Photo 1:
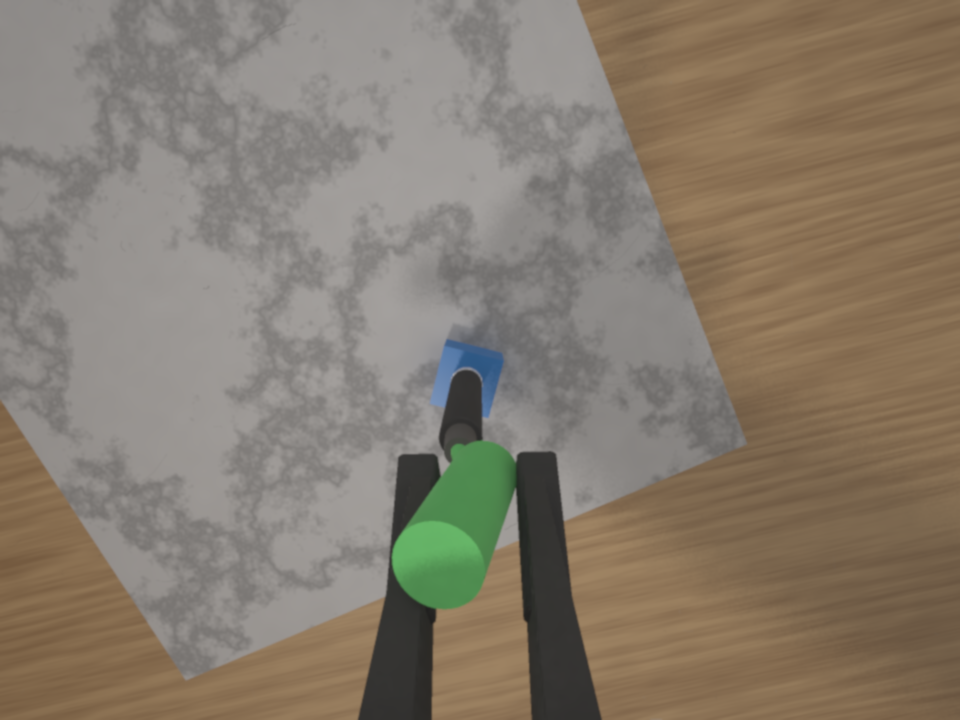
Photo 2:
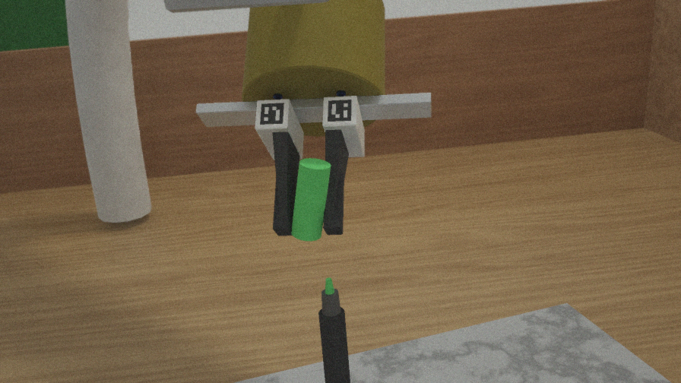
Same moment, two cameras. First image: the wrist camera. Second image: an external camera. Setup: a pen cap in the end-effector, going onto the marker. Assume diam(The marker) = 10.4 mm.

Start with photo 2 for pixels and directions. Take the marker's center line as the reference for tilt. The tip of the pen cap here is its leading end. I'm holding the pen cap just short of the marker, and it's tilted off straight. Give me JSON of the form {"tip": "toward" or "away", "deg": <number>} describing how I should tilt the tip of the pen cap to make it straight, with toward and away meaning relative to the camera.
{"tip": "toward", "deg": 2.9}
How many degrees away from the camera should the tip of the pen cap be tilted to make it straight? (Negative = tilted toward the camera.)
-2.9°
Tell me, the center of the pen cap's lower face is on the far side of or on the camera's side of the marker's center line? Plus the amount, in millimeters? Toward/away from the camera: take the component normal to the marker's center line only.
camera's side, 8 mm
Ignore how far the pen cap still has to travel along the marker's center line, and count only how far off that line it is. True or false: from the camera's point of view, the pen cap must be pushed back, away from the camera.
True
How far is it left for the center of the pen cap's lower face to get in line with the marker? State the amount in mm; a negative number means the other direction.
-10
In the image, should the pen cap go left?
No
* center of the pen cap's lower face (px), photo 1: (485, 472)
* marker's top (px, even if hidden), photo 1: (458, 462)
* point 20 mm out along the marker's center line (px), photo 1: (455, 492)
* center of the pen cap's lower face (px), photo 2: (306, 234)
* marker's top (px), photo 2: (328, 278)
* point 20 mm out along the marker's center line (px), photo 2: (325, 245)
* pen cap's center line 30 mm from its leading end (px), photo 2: (313, 180)
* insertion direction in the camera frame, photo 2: [0.07, 0.94, 0.34]
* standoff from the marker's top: 31 mm
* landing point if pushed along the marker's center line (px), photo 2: (311, 287)
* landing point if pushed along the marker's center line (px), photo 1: (484, 429)
